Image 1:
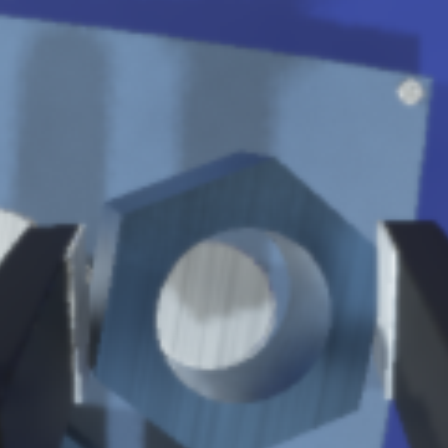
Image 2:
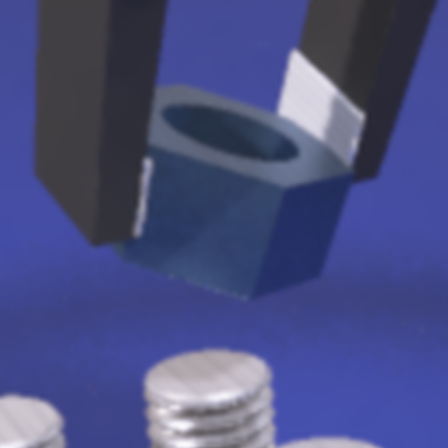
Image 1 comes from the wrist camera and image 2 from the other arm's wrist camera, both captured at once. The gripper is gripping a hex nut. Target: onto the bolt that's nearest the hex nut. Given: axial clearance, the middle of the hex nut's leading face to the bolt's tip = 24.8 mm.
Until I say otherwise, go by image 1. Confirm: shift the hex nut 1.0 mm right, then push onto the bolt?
Not yet. That move goes the wrong way. Tilt the hex nut's tail end 14 degrees left and 14 degrees up in the image, pivoting on its leading end. Move the hex nut 1.0 mm left. Then push it straight on.
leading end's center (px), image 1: (213, 292)
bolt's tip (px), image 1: (210, 304)
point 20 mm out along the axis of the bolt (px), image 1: (207, 295)
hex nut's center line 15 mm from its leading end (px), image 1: (236, 310)
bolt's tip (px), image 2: (206, 372)
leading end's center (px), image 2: (200, 241)
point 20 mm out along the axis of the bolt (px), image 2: (198, 269)
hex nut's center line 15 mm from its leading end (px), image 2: (222, 162)
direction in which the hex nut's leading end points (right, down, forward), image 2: [-0.28, 0.81, 0.51]
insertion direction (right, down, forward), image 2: [0.06, 0.88, 0.47]
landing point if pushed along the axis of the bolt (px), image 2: (211, 371)
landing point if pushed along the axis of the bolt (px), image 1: (216, 304)
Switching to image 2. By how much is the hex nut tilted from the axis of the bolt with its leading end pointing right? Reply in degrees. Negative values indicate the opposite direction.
-19
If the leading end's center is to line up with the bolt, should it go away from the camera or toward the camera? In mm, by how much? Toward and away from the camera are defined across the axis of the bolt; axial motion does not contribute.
0.6 mm toward
